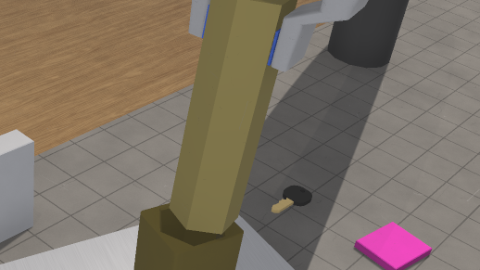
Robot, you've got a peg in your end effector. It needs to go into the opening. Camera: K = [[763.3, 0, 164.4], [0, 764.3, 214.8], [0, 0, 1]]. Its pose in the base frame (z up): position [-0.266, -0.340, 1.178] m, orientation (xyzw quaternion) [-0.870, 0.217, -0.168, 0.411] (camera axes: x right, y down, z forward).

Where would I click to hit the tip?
(203, 212)
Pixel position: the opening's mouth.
(192, 222)
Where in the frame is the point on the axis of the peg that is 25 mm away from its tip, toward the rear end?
(212, 175)
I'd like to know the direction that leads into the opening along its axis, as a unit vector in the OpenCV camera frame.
[-0.11, 0.79, 0.61]
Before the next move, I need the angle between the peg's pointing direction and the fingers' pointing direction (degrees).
0.0°
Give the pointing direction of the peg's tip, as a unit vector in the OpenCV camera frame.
[-0.15, 0.77, 0.61]
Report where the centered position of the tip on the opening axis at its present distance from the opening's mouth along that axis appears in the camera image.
(193, 214)
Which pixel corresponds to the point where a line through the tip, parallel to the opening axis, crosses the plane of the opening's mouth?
(202, 220)
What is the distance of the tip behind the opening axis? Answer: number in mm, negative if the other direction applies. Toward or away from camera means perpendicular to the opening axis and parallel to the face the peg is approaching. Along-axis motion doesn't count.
3.3
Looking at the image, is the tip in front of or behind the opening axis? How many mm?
Behind, 3.3 mm
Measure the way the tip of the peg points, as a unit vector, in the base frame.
[-0.03, 0.03, -1.00]
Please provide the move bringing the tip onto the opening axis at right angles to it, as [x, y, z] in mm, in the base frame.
[-6.2, 0.9, 0.0]
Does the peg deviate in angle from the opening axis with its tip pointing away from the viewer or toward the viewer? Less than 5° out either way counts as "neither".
neither
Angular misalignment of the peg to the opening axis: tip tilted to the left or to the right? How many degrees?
Left, 2.4°
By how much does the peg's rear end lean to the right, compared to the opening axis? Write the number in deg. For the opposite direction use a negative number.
2.4
